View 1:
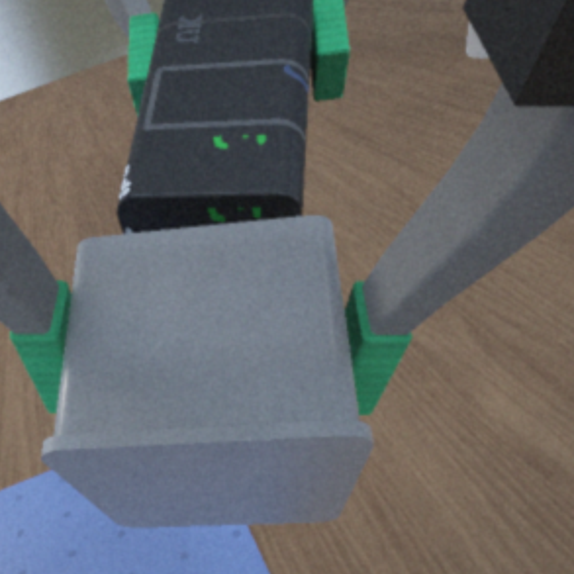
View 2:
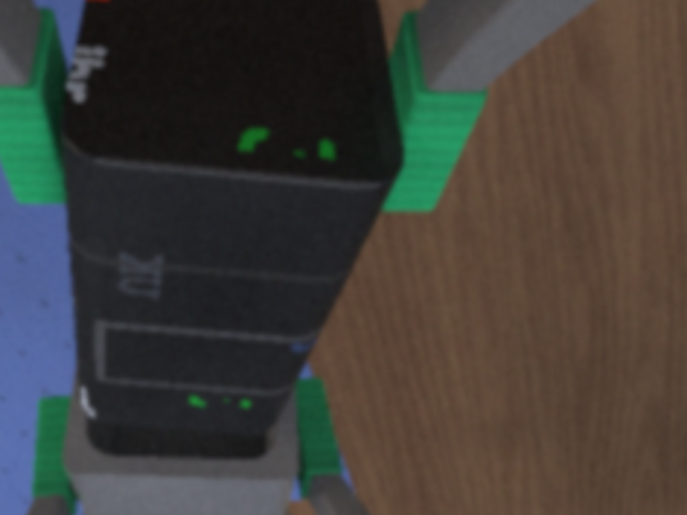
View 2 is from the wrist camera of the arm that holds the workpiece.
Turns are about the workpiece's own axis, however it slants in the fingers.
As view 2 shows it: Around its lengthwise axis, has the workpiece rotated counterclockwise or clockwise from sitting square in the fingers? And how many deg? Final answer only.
0°
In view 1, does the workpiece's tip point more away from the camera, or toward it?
Toward
